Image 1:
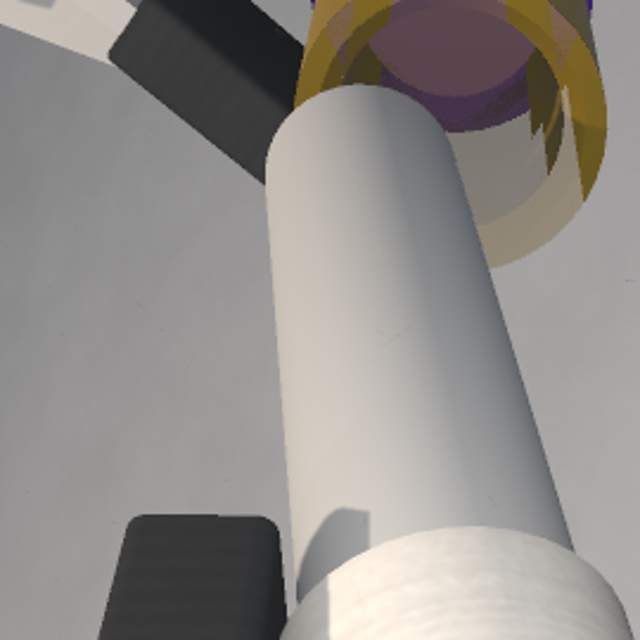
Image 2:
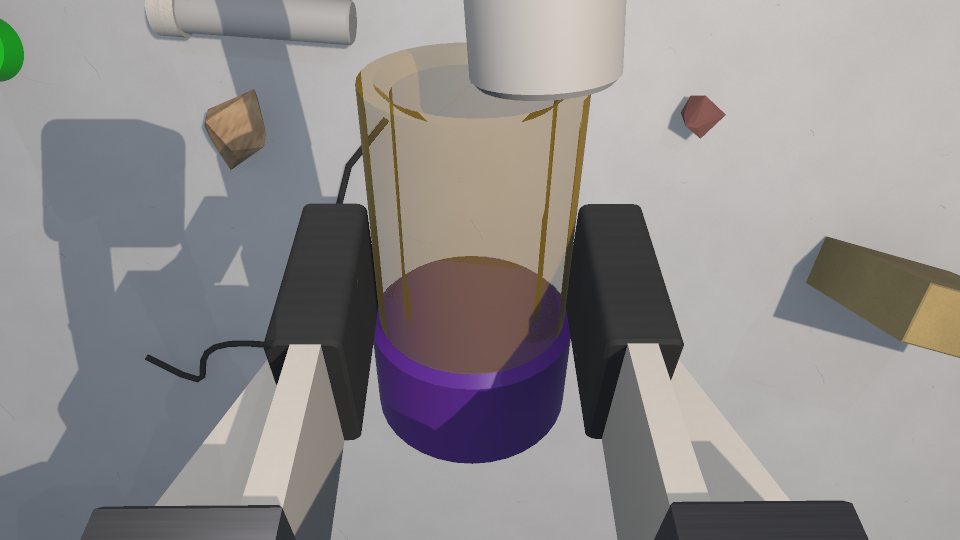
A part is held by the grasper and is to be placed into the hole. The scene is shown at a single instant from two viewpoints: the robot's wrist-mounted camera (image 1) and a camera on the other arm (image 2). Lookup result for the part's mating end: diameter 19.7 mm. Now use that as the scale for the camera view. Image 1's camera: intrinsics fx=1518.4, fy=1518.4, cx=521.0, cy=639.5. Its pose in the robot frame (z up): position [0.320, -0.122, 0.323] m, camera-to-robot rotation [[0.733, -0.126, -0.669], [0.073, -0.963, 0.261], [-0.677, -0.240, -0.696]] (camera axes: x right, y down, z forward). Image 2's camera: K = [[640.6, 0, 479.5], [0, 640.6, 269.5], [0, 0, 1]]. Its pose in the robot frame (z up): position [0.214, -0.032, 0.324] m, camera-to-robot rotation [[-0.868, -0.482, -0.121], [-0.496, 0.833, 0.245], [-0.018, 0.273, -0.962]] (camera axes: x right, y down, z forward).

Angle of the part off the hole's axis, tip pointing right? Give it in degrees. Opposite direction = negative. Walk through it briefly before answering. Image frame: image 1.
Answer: Tip at x=360, y=175
50 mm back along its center line: x=411, y=442
If it were straight, that would be at x=330, y=443
The difference has a component of 81.0 px right
At about 12.82 px/mm, that's 81.0 / 12.82 = 6.3 mm
Its rear end leans asin(6.3 / 50) = 7° that way, so its tip points left
=> -7
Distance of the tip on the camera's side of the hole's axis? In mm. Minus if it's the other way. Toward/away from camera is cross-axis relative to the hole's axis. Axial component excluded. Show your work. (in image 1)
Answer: Image 1: tip at x=360, y=175, hole at x=451, y=130
Image 2: tip at x=545, y=81, hole at x=473, y=78
Let g be the gap along the axis, d the offset away from image 1's camera, and s the offset to the right in image 1
s ≈ -8.9 mm
In image 1 it looks 4.6 mm out along the axis: 0.38 g + 0.92 d + 0.07 s = 4.6
In image 2 it looks -0.3 mm out along the axis: 0.94 g + 0.19 d + 0.28 s = -0.3
Solving: g = 1.3 mm, d = 5.1 mm
=> -5.1
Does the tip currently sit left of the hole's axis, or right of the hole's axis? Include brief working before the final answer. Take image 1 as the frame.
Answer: Tip at x=360, y=175, hole at x=451, y=130
Gap along the axis ≈ 1.3 mm
Pushed straight in, it lands at x=361, y=170
Its miss has a component of 87.0 px left
Scale that way ≈ 9.76 px/mm
Offset = 87.0 / 9.76 = 8.9 mm
=> Left
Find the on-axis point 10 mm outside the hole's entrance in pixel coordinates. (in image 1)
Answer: x=450, y=171
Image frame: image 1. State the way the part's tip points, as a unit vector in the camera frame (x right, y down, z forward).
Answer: [-0.16, -0.65, 0.75]
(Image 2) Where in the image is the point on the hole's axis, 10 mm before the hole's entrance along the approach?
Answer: x=474, y=1
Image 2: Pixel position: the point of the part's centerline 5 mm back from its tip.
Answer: x=544, y=41
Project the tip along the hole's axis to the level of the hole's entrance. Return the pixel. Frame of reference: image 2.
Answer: x=544, y=90
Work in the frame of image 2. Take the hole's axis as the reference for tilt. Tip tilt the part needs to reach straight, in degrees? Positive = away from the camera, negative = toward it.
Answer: +5°
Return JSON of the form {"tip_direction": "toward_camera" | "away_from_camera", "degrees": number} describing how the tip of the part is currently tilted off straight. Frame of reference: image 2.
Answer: {"tip_direction": "toward_camera", "degrees": 5}
